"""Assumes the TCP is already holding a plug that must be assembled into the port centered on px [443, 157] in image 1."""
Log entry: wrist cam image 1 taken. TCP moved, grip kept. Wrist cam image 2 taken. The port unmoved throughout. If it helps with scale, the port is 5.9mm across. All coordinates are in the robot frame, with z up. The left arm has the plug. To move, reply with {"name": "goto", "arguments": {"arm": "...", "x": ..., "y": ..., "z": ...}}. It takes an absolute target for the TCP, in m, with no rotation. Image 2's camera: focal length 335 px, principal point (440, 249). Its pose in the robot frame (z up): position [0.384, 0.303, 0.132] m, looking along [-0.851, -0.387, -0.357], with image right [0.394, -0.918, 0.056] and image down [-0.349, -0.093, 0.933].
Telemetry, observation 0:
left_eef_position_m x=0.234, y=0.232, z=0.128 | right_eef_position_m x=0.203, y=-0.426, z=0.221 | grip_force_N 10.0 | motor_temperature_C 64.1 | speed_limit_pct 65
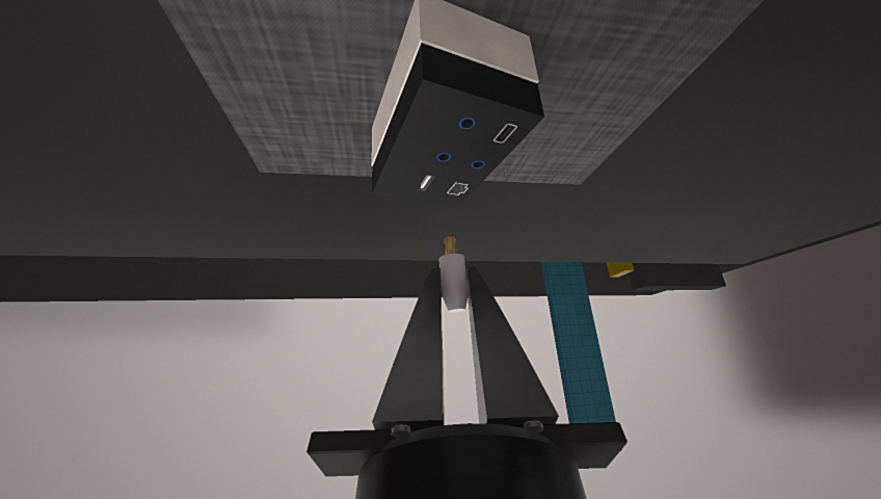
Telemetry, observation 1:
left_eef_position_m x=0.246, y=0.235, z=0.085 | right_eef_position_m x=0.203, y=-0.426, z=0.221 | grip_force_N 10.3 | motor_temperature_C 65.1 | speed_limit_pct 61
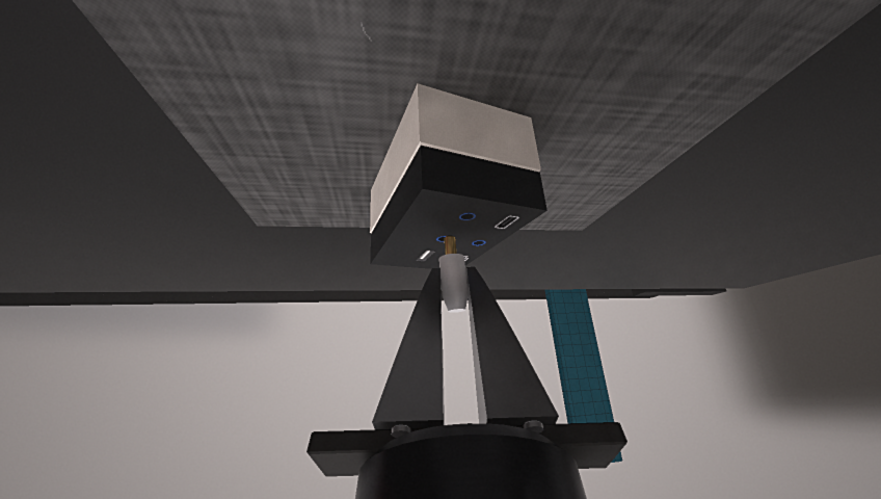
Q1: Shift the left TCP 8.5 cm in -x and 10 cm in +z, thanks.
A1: {"name": "goto", "arguments": {"arm": "left", "x": 0.161, "y": 0.235, "z": 0.185}}
